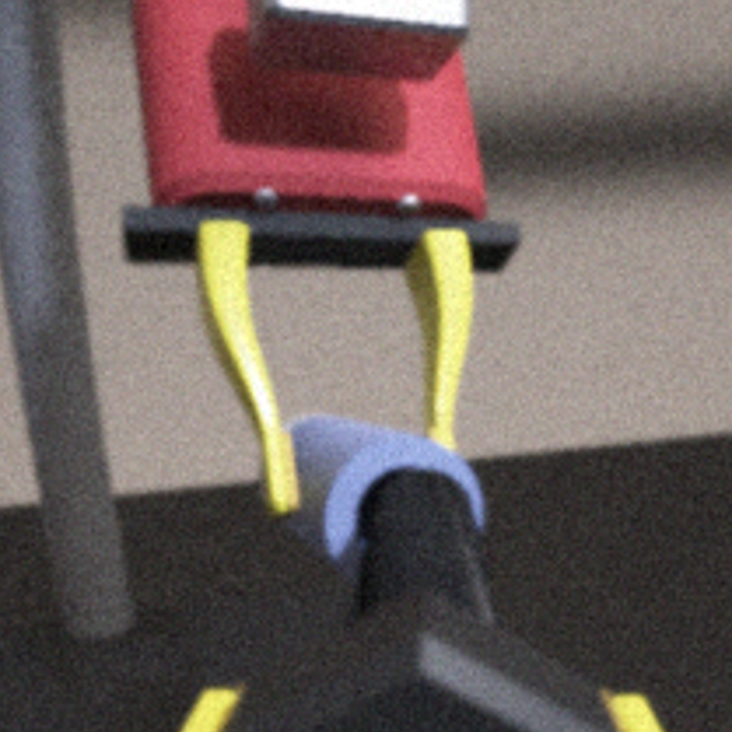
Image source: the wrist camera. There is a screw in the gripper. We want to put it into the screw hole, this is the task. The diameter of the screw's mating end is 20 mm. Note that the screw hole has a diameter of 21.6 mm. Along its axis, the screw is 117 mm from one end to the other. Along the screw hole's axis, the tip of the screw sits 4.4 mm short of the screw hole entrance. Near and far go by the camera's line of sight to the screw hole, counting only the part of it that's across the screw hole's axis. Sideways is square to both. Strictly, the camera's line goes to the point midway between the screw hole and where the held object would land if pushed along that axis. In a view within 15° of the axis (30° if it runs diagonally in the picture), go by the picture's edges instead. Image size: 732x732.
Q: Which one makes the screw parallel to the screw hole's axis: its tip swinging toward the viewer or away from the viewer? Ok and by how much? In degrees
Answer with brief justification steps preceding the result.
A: Tip at [424, 515]
50 mm back along its center line: [423, 592]
If it were straight, that would be at [534, 567]
The difference has a component of 79.3 px toward the viewer
At about 6.11 px/mm, that's 79.3 / 6.11 = 13.0 mm
Its rear end leans asin(13.0 / 50) = 15° that way, so its tip points away from the viewer
Answer: Toward, 15°
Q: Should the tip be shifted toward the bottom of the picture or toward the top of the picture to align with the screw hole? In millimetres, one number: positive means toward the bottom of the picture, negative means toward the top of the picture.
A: 2.4
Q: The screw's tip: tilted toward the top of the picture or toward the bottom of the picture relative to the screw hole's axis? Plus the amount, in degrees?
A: Up, 12°
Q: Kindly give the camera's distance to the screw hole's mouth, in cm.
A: 18.4 cm
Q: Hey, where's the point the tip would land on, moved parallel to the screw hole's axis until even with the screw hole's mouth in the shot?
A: [417, 511]
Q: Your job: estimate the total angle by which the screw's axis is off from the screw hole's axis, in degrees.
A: 20°
